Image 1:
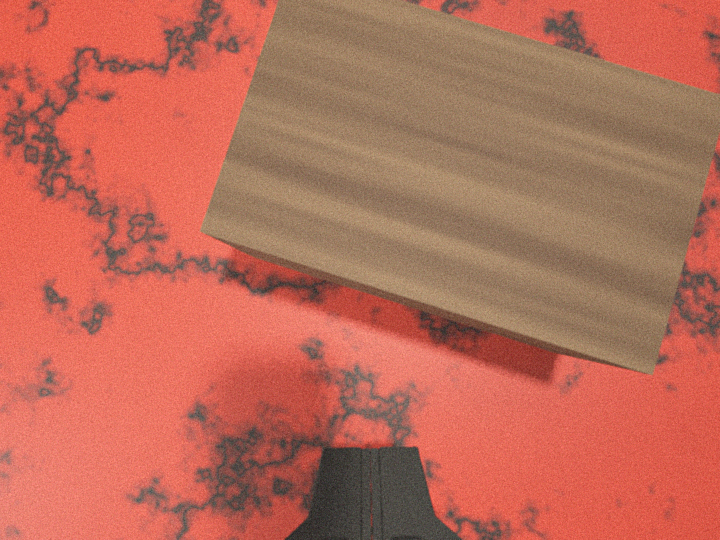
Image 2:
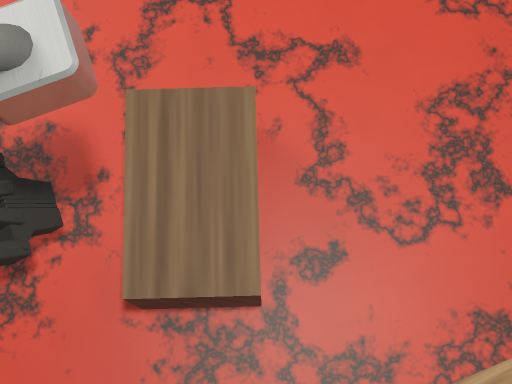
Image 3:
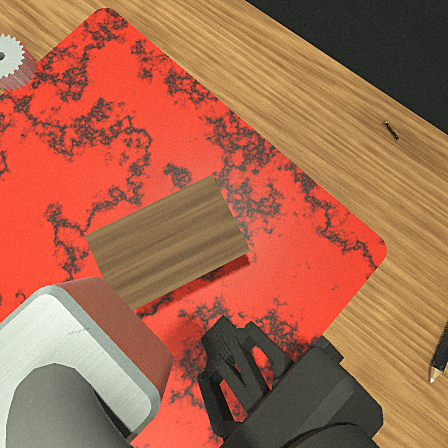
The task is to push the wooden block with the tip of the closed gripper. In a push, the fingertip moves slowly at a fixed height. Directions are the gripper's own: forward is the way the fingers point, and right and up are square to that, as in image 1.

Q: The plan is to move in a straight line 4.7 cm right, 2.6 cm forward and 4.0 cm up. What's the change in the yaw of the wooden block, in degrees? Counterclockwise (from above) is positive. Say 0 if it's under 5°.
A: 23

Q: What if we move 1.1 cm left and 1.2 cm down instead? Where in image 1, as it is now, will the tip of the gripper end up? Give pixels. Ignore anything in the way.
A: (327, 495)

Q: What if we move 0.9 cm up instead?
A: (369, 437)

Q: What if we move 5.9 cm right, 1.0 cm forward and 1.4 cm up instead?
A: (600, 388)

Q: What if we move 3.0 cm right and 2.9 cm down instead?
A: (478, 534)
